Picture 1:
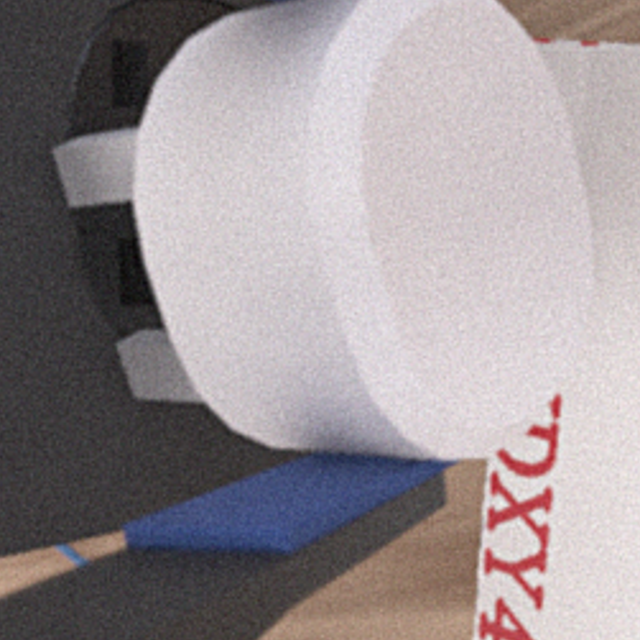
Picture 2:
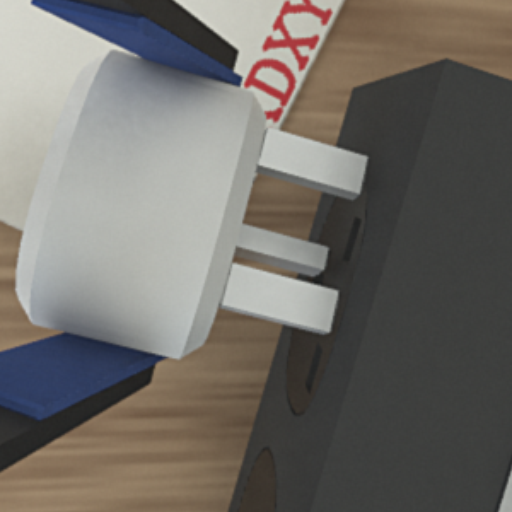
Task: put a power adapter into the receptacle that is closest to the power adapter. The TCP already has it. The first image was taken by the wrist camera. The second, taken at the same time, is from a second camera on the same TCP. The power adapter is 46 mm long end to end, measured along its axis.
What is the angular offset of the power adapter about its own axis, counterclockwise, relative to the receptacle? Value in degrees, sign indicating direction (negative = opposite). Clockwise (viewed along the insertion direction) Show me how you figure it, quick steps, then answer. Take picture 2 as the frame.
Across its tip, its midline runs from (315, 338) to (351, 177)
Matched to the receptacle, that would run from (310, 336) to (357, 174)
So it's rolled about 19° counterclockwise
Final answer: 19
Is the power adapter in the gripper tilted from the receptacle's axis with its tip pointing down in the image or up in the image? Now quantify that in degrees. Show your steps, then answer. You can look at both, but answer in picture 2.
Tip at (334, 255)
30 mm back along its center line: (157, 207)
If it were straight, that would be at (157, 206)
The difference has a component of 0.5 px down in the image
At about 6.24 px/mm, that's 0.5 / 6.24 = 0.1 mm
Its back end leans asin(0.1 / 30) = 0° that way
Final answer: 0°
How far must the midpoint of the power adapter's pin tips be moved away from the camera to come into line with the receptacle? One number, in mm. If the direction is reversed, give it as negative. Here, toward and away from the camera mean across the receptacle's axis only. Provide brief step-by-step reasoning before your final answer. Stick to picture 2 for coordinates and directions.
Picture 2: tip at (334, 255), receptacle at (323, 292)
Picture 1: tip at (165, 238), receptacle at (196, 173)
Let g be the gap along the axis, d the offset away from picture 2's camera, and s the offset downward in picture 2
s ≈ -6.6 mm
In picture 2 it looks -0.2 mm out along the axis: 0.98 g + 0.21 d + 0.01 s = -0.2
In picture 1 it looks -4.4 mm out along the axis: 0.64 g + 0.77 d - 0.02 s = -4.4
Solving: g = 1.4 mm, d = -7.0 mm
Final answer: 7.0
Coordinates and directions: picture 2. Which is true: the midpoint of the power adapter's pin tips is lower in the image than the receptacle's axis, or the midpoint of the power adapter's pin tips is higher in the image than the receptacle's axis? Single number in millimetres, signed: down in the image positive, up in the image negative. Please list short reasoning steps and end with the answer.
Tip at (334, 255), receptacle at (323, 292)
Gap along the axis ≈ 1.4 mm
Pushed straight in, it lands at (341, 257)
Its miss has a component of 38.8 px up in the image
Scale that way ≈ 5.84 px/mm
Offset = 38.8 / 5.84 = 6.6 mm
Final answer: -6.6
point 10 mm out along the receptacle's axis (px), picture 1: (253, 166)
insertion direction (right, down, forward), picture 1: [-0.85, 0.04, 0.52]
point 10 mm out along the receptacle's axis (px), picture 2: (268, 278)
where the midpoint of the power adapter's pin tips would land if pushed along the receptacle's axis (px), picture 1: (158, 239)
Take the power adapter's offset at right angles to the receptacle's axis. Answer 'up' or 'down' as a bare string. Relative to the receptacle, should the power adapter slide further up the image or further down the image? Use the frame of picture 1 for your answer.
up
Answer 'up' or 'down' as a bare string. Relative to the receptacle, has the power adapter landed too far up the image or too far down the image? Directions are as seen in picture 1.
down
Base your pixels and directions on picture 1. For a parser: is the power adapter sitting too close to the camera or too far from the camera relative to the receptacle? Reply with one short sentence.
It is too close to the camera.
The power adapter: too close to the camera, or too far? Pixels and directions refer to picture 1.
Too close
